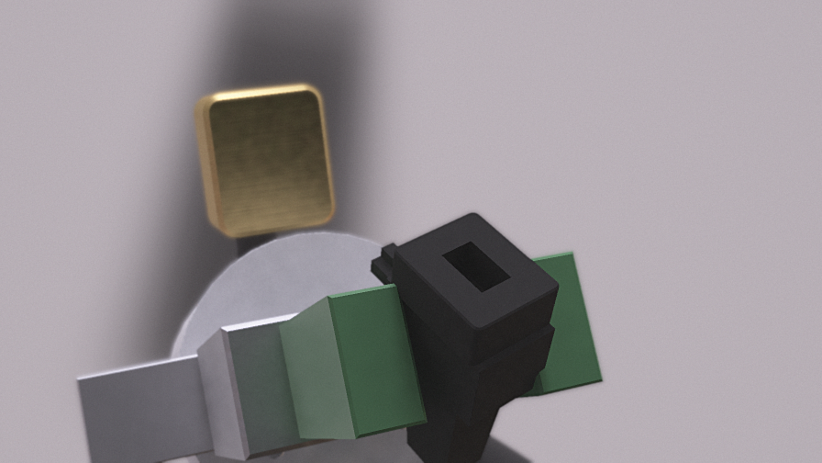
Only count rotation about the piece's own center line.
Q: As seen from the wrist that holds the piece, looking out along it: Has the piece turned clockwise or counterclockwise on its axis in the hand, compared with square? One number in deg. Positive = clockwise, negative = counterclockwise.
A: +18

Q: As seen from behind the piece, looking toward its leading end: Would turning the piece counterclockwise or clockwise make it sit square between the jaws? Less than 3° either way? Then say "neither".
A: counterclockwise

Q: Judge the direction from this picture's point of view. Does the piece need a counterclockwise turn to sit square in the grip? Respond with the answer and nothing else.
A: no
